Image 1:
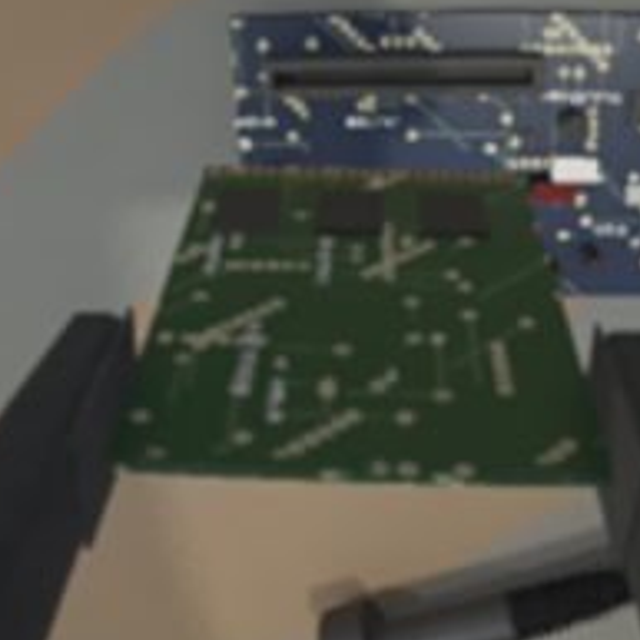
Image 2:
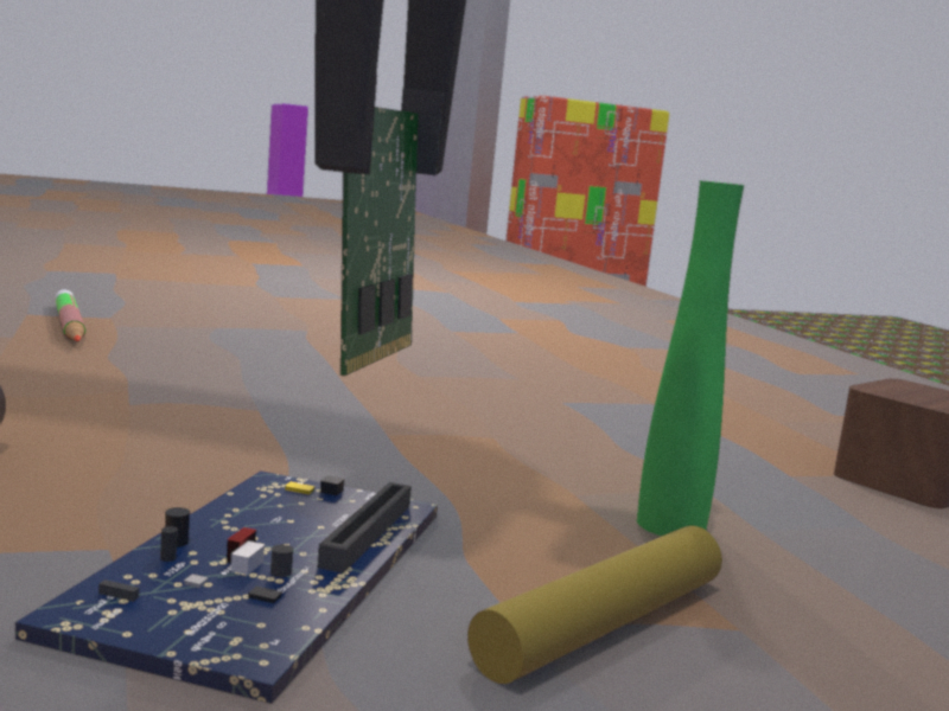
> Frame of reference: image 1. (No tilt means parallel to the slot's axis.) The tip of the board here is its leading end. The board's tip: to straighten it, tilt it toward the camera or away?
Away, by 3°.
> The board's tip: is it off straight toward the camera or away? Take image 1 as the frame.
Toward, by 3°.
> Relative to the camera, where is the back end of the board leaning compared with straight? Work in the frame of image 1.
Away from the camera
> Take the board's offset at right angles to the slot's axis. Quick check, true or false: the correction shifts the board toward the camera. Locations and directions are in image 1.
True
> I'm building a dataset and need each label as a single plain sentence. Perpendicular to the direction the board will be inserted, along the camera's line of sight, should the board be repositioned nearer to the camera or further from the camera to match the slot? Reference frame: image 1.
It should be repositioned nearer to the camera.
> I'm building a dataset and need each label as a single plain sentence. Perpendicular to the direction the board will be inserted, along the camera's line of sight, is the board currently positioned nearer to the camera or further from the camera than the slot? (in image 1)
It is positioned further from the camera.
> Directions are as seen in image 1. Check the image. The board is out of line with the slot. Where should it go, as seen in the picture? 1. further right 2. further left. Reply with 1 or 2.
1
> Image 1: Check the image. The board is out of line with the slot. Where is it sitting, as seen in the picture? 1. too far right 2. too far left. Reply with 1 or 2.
2
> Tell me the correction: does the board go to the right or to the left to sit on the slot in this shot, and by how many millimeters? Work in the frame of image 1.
To the right, 7.3 millimeters
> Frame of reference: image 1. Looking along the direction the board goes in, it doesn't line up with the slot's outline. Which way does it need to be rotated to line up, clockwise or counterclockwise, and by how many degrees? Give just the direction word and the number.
counterclockwise 3
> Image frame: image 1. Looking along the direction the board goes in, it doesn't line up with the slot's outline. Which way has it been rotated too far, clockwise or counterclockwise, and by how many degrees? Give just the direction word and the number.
clockwise 3
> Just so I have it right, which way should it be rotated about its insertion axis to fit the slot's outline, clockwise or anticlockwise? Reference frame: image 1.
Anticlockwise
